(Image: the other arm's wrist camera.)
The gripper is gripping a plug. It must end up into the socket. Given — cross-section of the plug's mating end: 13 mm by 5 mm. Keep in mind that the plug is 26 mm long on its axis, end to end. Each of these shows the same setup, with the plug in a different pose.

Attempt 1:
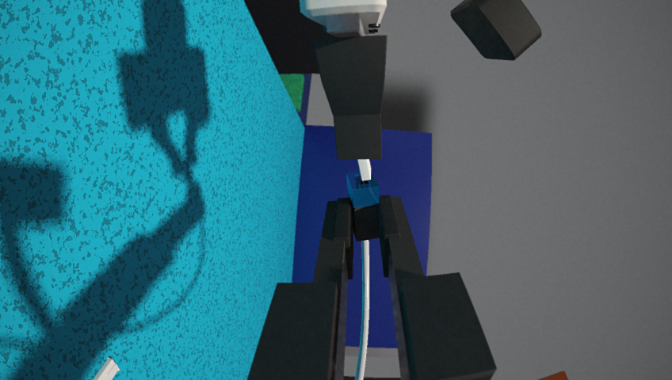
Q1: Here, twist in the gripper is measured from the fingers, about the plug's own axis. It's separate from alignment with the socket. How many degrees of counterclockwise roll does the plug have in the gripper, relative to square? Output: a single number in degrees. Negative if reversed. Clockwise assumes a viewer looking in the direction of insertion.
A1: 0
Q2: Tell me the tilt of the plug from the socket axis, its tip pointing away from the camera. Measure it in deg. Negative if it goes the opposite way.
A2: 0
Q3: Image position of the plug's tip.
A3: x=366, y=175
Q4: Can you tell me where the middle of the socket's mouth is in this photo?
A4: x=361, y=179
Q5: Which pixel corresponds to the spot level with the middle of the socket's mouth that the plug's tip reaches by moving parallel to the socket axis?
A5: x=366, y=181
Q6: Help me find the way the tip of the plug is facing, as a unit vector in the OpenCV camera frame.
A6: [0.22, 0.88, 0.42]

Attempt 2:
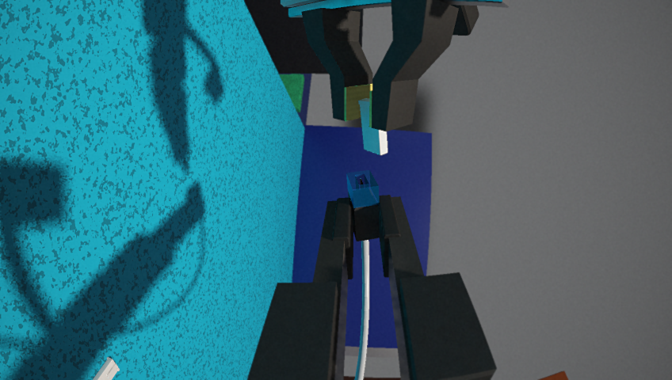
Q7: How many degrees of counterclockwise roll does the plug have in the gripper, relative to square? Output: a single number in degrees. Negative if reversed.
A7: -9
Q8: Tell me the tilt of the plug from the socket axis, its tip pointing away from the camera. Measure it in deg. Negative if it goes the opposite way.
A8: 1
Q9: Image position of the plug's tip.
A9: x=375, y=151
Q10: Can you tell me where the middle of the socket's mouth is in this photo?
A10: x=361, y=179
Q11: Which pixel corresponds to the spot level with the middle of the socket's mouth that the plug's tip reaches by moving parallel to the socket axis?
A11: x=376, y=184
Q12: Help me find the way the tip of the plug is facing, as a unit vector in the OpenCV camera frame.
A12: [0.12, 0.88, 0.46]

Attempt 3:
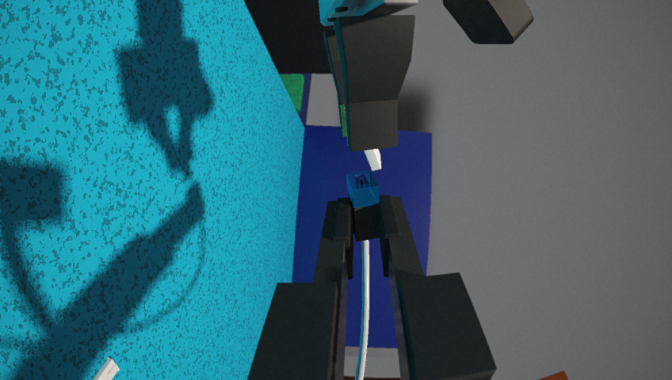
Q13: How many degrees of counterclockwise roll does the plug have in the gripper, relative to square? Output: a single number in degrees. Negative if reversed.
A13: -16
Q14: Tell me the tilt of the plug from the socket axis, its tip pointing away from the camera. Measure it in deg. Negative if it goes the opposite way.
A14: 14
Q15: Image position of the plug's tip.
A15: x=376, y=162
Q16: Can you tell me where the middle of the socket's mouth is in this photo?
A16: x=361, y=179
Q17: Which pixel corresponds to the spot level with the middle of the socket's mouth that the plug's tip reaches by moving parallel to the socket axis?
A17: x=376, y=182
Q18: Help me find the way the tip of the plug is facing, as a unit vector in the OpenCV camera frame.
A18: [0.37, 0.72, 0.59]

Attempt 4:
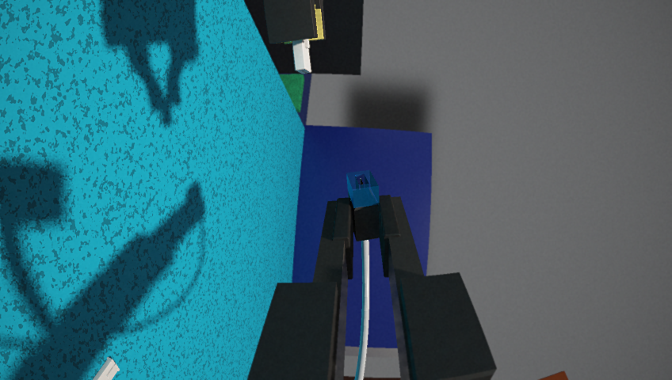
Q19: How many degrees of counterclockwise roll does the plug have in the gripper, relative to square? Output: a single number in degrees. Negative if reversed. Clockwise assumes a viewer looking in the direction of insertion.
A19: 0
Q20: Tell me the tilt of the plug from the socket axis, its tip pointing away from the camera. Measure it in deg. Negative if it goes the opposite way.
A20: -13
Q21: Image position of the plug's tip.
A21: x=303, y=71
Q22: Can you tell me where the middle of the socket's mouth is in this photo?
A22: x=361, y=179
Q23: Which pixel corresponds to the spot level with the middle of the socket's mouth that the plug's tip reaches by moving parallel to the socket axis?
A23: x=317, y=184
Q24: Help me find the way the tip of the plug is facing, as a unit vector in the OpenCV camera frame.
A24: [0.11, 0.97, 0.23]

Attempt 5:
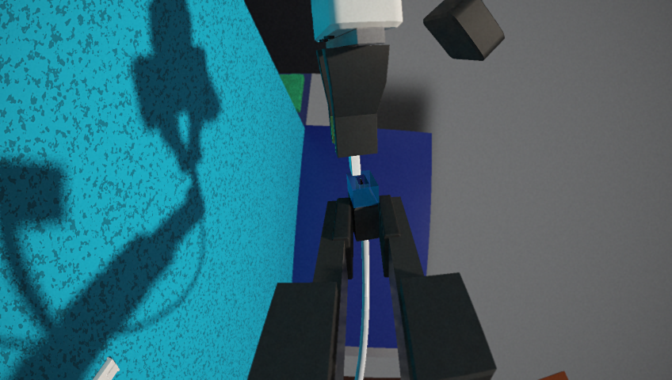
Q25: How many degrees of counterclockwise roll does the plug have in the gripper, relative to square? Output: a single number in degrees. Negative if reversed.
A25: -3
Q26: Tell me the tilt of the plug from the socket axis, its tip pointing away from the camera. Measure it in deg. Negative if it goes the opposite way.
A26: -1
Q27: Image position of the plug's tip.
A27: x=355, y=171
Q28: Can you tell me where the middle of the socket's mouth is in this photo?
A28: x=361, y=179
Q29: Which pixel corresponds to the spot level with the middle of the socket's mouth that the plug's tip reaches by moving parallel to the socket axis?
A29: x=355, y=171
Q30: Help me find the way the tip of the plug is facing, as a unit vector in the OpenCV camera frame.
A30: [0.10, 0.90, 0.43]

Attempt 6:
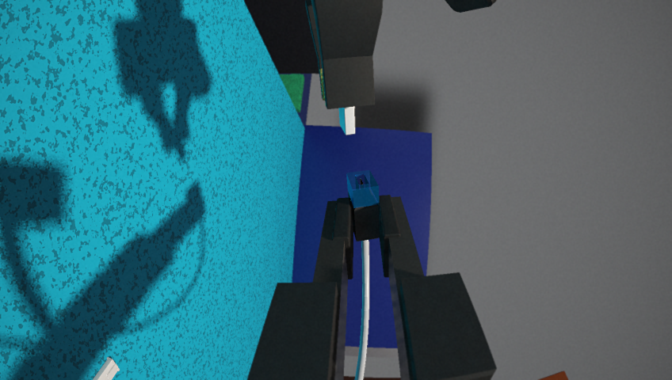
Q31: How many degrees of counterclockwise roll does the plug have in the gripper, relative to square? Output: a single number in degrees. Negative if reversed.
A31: 5
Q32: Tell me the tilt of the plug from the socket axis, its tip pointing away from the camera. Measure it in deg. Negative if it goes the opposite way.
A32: 11
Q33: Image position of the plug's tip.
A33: x=347, y=129
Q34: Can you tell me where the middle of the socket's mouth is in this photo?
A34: x=361, y=179
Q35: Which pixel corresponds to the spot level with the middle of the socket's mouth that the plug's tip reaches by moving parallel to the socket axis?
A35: x=351, y=179
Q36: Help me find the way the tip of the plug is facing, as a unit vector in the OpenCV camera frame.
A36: [0.06, 0.79, 0.61]

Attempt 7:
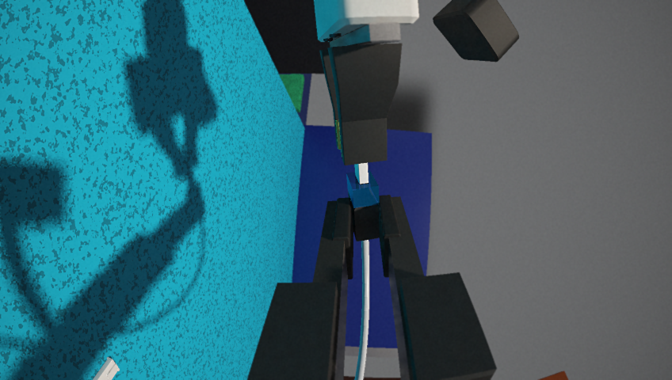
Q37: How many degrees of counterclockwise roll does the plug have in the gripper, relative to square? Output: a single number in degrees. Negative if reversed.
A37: 0
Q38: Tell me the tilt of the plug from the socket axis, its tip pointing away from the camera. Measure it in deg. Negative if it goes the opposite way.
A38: 0
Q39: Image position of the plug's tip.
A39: x=361, y=178
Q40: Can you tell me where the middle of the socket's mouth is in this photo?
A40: x=361, y=179
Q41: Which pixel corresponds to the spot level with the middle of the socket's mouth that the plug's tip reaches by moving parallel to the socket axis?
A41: x=361, y=179
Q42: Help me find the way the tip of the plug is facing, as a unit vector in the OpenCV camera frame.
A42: [0.09, 0.89, 0.44]

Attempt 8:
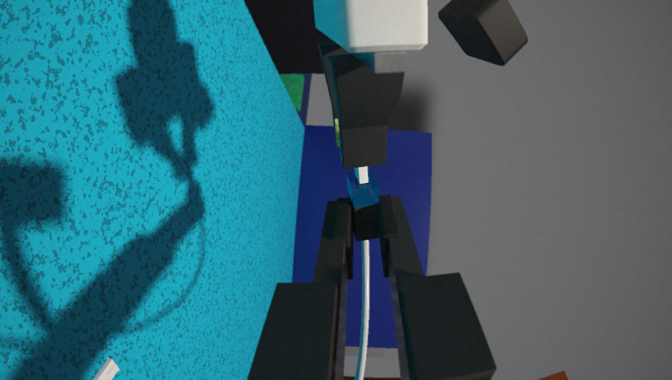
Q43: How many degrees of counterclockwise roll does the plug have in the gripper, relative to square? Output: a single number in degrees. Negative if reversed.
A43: 0
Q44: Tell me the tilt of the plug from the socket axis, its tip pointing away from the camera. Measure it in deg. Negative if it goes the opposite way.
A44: 1
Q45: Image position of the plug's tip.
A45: x=361, y=178
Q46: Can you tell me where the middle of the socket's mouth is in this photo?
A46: x=361, y=179
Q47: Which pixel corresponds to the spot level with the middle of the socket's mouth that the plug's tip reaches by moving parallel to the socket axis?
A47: x=361, y=179
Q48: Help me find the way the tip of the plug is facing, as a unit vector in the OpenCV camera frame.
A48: [0.11, 0.88, 0.45]
